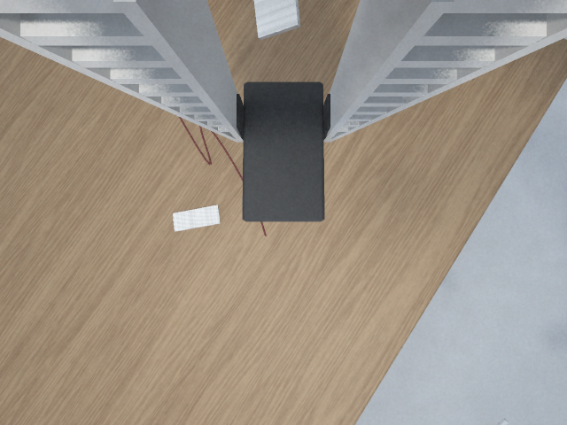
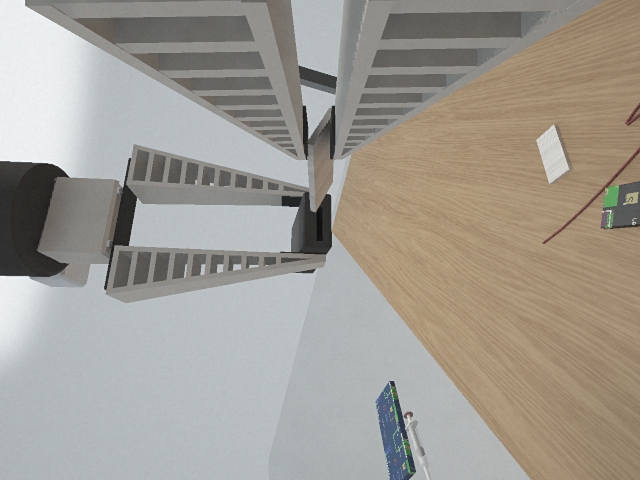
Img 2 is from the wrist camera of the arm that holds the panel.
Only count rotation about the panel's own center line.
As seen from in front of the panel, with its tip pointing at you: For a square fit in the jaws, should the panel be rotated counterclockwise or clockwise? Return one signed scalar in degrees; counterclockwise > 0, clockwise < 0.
-27
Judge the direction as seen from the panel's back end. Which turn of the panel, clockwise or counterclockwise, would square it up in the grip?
counterclockwise
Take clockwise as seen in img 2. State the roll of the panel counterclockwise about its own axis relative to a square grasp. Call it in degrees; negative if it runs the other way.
-27
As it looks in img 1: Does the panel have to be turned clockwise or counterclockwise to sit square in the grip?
clockwise
